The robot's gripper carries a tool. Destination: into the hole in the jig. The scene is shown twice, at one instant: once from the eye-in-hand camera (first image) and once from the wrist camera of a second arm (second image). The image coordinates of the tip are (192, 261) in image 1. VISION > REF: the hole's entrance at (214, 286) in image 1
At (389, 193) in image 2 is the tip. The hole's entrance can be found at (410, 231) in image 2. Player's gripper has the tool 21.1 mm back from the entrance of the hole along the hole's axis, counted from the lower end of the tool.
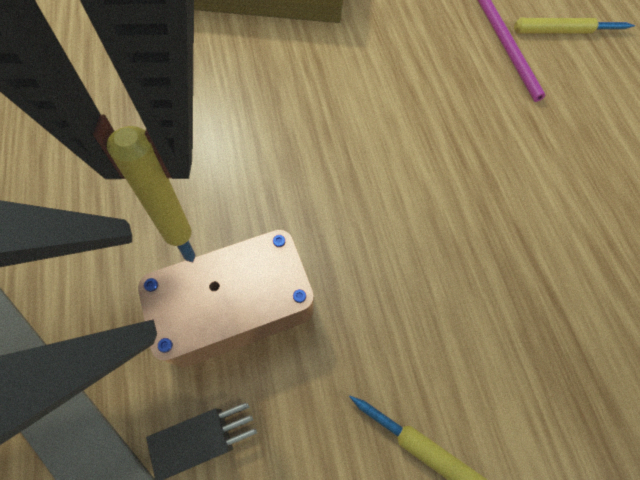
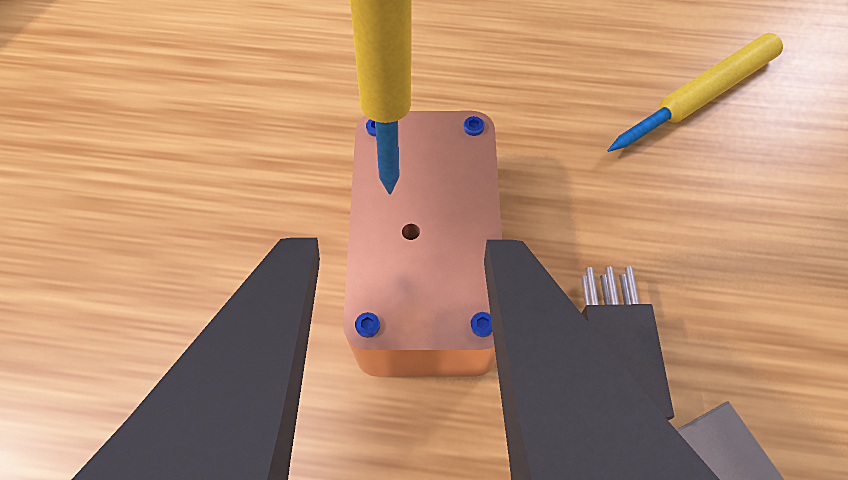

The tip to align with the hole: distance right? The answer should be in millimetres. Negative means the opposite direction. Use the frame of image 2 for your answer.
3.8
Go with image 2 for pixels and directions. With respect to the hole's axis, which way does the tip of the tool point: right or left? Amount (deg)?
3° left
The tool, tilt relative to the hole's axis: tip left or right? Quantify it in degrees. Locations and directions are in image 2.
3° left
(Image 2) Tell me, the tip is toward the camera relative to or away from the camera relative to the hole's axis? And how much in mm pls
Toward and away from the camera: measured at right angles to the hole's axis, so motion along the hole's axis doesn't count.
1.7 mm toward
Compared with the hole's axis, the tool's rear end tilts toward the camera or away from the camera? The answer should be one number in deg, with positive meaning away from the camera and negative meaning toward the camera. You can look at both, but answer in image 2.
4
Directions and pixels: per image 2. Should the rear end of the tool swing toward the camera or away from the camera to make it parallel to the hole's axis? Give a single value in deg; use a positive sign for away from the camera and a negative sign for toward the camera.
-4
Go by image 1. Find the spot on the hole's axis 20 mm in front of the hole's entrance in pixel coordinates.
(201, 269)
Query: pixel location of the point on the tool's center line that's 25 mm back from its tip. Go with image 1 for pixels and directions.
(177, 233)
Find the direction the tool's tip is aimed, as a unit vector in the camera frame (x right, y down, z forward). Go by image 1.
[-0.09, 0.39, 0.92]
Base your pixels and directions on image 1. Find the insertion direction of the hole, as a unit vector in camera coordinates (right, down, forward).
[-0.01, 0.39, 0.92]
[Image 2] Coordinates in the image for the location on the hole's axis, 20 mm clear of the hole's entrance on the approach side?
(407, 187)
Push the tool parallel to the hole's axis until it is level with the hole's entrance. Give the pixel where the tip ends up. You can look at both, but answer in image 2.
(395, 239)
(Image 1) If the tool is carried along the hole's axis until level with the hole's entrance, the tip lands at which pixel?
(207, 280)
